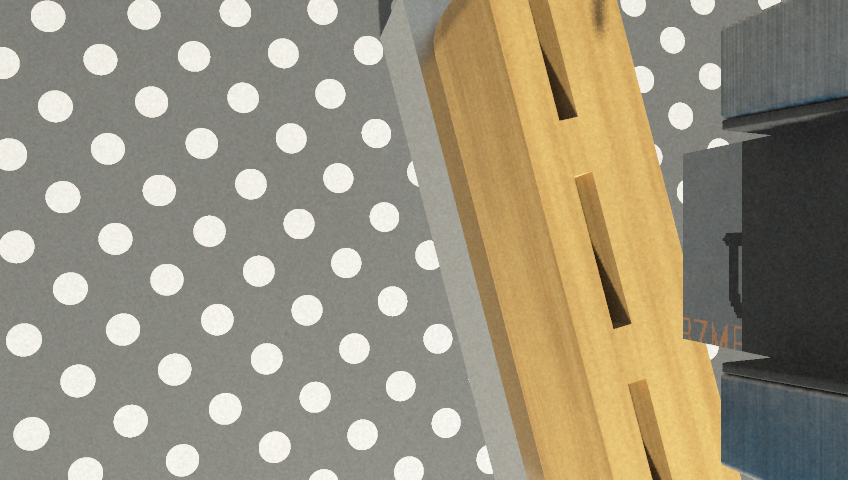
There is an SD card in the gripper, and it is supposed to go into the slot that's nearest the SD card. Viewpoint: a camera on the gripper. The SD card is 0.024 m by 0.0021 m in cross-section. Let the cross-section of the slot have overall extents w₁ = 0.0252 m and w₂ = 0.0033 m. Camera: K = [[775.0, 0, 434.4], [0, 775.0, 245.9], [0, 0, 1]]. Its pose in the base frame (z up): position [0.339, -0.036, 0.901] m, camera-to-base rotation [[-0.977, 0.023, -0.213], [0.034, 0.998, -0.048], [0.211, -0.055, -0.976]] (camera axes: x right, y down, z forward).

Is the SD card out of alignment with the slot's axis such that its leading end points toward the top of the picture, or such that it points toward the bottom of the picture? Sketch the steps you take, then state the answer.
Leading end at x=689, y=246
20 mm back along its center line: x=794, y=246
If it were straight, that would be at x=790, y=236
The difference has a component of 10.8 px toward the bottom of the picture
At about 9.5 px/mm, that's 10.8 / 9.5 = 1.1 mm
Its back end leans asin(1.1 / 20) = 3° that way, so its leading end points toward the top of the picture
Answer: up

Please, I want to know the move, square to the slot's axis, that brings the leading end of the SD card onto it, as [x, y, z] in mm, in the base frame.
[1.5, -0.7, 0.0]

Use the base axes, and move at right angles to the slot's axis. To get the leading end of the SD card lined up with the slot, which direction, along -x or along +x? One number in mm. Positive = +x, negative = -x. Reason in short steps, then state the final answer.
Move toward the bottom of the picture ≈ -0.8 mm, along [-0.08, 1.00, 0.00]
Move to the far side ≈ -1.5 mm, along [-1.00, -0.08, 0.00]
x: -0.8 × -0.08 + -1.5 × -1.0 = 1.6 mm
Answer: 1.6

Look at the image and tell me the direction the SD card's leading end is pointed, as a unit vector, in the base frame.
[0.02, -0.06, -1.00]

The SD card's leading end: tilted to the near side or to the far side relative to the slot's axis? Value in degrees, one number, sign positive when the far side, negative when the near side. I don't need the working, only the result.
-1

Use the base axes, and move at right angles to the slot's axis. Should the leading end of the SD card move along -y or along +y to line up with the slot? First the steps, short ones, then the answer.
Move toward the bottom of the picture ≈ -0.8 mm, along [-0.08, 1.00, 0.00]
Move to the far side ≈ -1.5 mm, along [-1.00, -0.08, 0.00]
y: -0.8 × 1.0 + -1.5 × -0.08 = -0.7 mm
Answer: -y

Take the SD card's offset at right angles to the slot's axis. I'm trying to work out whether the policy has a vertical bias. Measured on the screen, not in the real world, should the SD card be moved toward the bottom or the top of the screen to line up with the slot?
Top

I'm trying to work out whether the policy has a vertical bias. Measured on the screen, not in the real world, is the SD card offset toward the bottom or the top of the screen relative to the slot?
Bottom

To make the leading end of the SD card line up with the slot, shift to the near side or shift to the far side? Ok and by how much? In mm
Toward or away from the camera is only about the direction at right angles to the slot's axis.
1.5 mm to the near side

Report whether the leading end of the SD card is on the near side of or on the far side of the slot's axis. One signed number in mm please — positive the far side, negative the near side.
1.5

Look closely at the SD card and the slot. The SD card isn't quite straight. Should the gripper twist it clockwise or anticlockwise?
anticlockwise

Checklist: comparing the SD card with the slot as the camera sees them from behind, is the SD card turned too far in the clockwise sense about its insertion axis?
Yes

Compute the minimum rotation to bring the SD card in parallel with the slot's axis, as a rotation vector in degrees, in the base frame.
[3, 1, 0]
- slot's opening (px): x=602, y=250
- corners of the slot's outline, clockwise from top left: x=573, y=176, x=592, y=171, x=631, y=323, x=613, y=329
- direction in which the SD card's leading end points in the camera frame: [-0.23, 0.00, 0.97]
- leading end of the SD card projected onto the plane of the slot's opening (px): x=611, y=254
